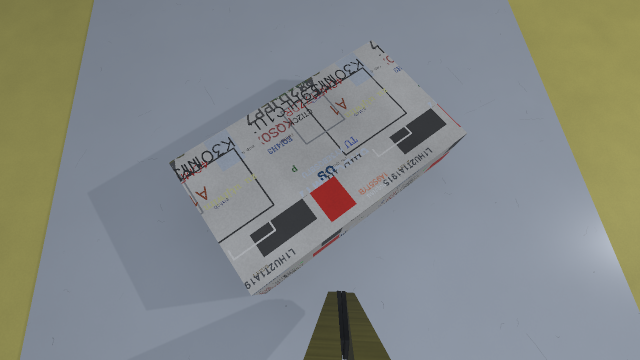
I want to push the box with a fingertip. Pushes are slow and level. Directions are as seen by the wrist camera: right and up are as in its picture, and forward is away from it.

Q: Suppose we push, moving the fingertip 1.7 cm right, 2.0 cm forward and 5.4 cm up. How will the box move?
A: It slides, and turns counterclockwise by about 15° (seen from above).

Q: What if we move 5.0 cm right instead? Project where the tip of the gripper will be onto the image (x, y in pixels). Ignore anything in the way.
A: [456, 298]
